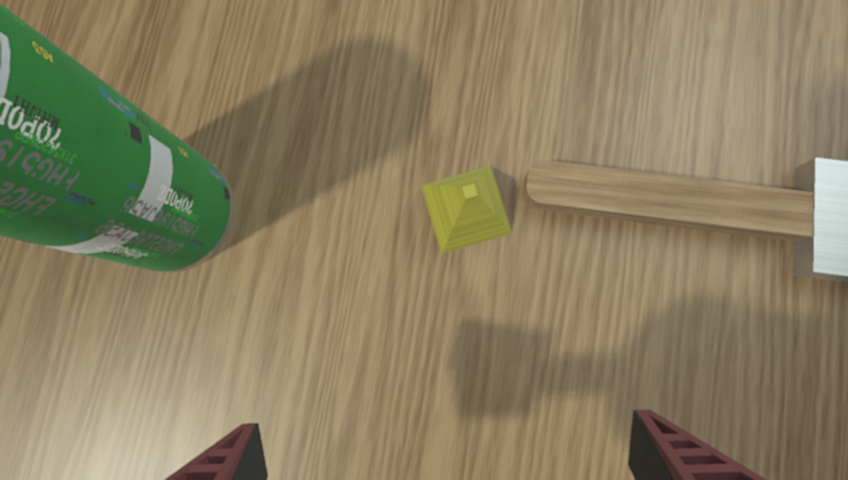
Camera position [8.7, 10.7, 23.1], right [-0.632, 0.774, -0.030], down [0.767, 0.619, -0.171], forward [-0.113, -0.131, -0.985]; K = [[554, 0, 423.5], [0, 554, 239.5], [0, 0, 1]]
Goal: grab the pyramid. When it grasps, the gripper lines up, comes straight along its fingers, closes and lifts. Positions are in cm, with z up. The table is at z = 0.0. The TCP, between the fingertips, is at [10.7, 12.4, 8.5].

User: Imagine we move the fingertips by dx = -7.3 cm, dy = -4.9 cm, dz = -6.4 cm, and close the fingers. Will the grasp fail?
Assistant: No.

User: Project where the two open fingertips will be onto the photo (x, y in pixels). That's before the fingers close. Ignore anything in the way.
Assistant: [346, 184] and [581, 173]

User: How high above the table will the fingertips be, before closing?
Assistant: 2.1 cm
